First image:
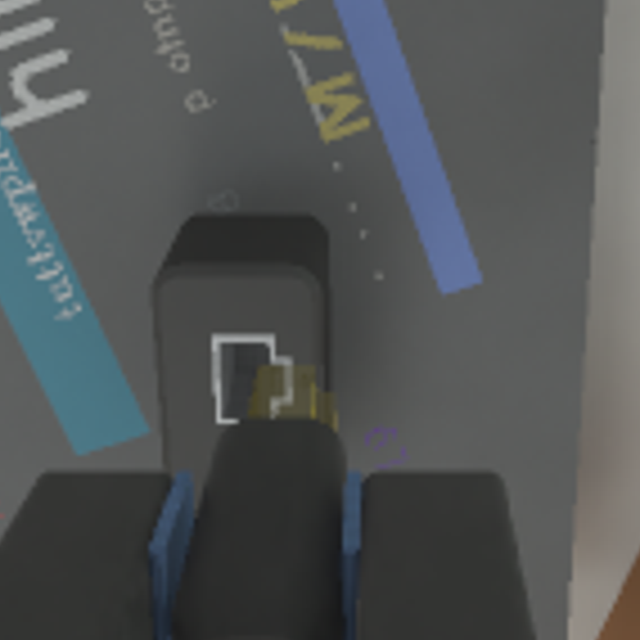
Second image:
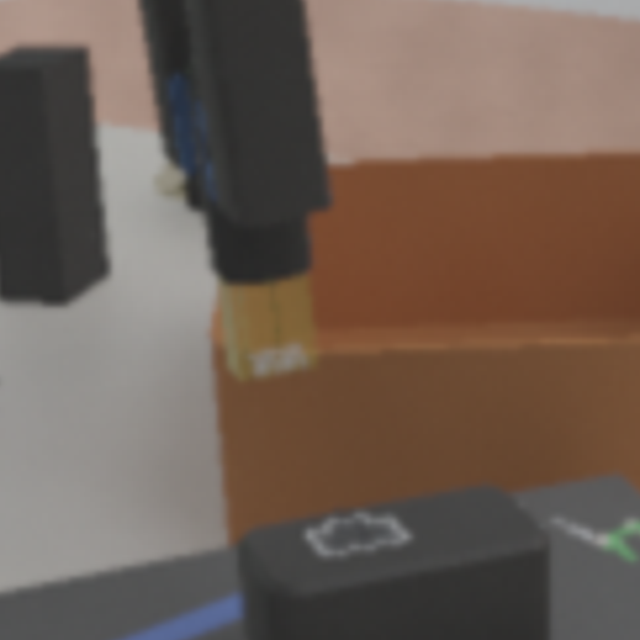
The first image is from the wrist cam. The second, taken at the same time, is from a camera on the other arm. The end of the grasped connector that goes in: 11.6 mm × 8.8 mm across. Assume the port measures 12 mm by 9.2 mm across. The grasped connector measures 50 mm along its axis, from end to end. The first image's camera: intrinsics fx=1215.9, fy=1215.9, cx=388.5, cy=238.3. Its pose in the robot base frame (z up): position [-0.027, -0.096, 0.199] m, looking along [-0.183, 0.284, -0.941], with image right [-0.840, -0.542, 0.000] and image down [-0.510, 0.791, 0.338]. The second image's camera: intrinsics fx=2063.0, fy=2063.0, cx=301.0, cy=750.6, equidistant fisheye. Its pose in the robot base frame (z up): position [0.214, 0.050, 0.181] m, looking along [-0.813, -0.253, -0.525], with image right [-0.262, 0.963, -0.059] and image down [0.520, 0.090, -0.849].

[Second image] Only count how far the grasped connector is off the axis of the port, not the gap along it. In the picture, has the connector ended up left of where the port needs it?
Yes

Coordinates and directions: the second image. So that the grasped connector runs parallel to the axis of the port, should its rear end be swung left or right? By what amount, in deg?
Right, 2°

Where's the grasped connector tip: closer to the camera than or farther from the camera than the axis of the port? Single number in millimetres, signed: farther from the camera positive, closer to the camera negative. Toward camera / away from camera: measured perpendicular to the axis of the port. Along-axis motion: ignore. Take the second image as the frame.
5.4

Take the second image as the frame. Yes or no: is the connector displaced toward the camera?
No
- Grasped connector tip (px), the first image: (288, 410)
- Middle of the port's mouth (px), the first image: (245, 381)
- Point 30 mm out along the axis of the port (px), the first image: (216, 498)
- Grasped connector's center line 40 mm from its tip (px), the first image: (260, 617)
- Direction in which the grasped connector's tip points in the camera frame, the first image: [-0.02, -0.30, 0.95]
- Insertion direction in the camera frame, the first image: [0.00, -0.34, 0.94]
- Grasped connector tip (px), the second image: (272, 367)
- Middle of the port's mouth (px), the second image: (357, 536)
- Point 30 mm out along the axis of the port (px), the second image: (347, 346)
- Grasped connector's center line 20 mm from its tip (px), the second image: (258, 237)
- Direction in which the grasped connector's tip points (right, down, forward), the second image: [0.10, 0.85, 0.52]
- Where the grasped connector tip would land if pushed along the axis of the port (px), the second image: (283, 525)
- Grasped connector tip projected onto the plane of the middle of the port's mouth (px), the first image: (303, 322)
